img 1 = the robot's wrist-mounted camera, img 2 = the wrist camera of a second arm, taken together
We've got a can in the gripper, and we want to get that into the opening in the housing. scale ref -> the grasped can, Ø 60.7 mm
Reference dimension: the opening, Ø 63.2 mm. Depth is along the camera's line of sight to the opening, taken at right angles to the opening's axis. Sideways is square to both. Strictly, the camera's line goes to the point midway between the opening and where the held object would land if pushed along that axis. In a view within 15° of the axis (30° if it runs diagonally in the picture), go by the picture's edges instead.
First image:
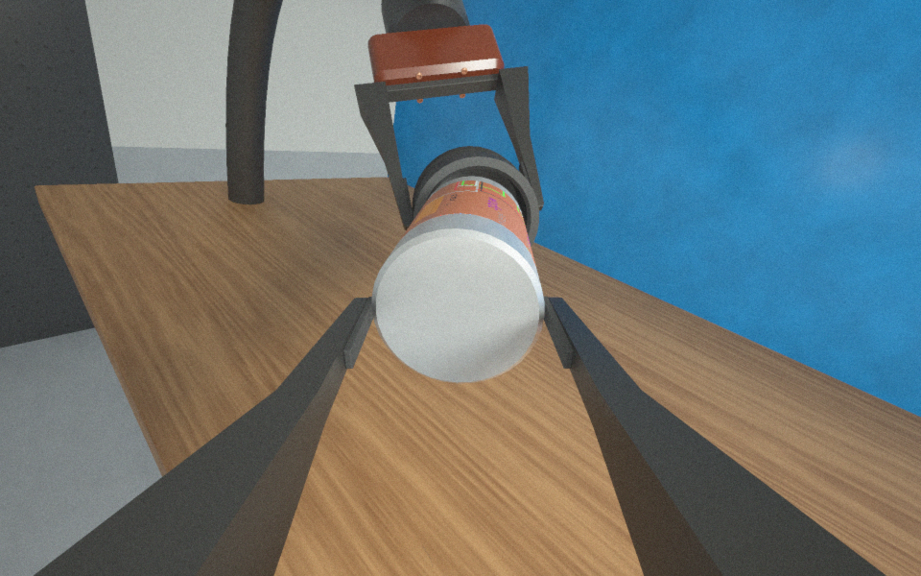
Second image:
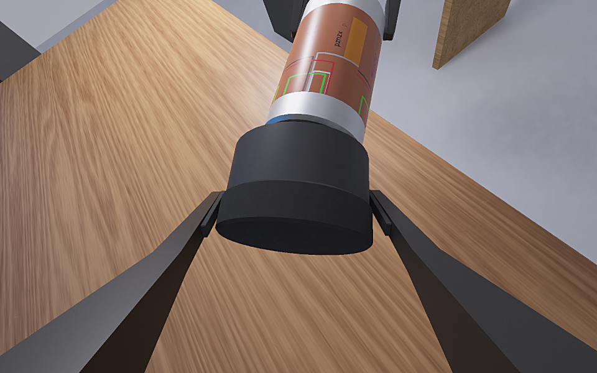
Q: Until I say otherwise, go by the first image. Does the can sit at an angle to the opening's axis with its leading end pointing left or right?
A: right
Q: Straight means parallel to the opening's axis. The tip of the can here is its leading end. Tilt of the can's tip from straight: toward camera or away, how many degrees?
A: Away, 4°
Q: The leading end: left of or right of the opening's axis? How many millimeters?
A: left, 4 mm
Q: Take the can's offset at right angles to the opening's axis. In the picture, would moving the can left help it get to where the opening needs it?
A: No
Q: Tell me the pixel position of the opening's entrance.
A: (476, 222)
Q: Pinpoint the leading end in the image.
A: (471, 228)
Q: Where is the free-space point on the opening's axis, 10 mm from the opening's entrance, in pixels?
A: (478, 227)
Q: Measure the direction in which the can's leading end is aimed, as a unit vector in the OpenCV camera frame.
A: [0.09, -0.41, 0.91]
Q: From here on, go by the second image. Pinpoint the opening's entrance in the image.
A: (301, 162)
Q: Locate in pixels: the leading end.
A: (309, 149)
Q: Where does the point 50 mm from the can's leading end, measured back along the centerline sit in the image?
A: (326, 85)
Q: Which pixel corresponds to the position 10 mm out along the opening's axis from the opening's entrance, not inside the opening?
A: (302, 147)
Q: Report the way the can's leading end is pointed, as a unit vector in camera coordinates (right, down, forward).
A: [-0.25, 0.90, -0.35]
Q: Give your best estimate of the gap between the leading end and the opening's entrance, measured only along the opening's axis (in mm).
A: 9 mm
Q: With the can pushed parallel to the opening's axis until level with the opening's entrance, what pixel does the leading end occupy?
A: (308, 162)
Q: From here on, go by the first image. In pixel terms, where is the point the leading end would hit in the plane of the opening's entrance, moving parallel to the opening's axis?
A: (469, 224)
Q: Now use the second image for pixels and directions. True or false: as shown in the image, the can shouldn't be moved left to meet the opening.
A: False
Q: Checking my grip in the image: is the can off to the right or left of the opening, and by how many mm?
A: Right, 4 mm
